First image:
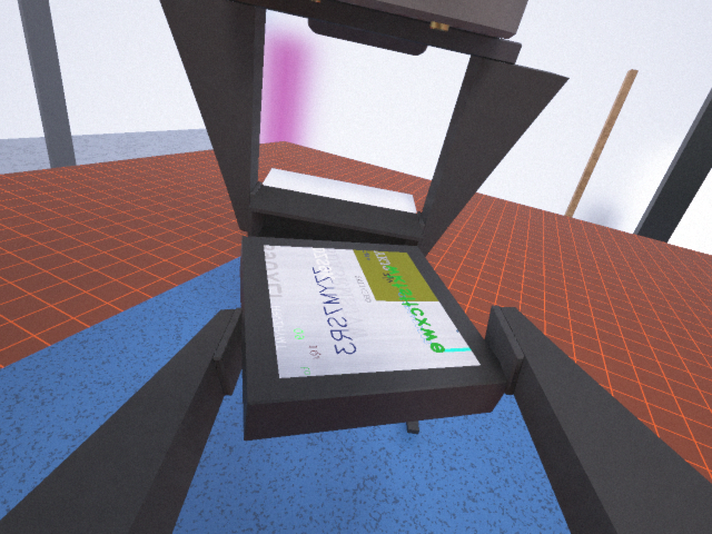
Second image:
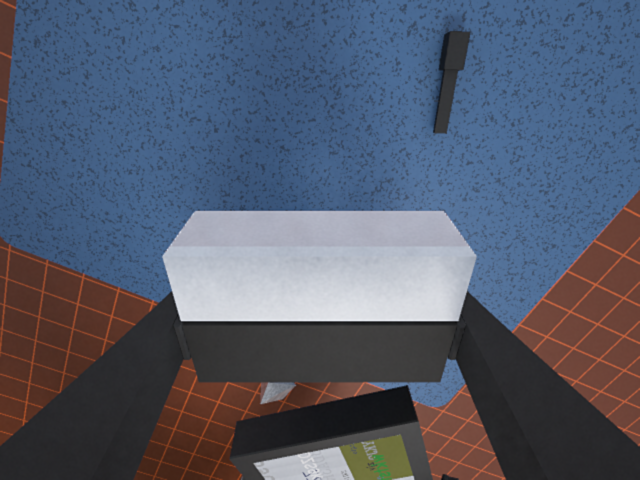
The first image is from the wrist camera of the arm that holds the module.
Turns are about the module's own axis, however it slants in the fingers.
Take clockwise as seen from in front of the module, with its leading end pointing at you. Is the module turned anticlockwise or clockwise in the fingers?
Anticlockwise
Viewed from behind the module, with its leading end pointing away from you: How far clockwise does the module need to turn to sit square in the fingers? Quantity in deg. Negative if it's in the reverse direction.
-15
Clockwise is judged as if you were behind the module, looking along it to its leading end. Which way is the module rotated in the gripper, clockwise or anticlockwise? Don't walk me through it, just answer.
Clockwise
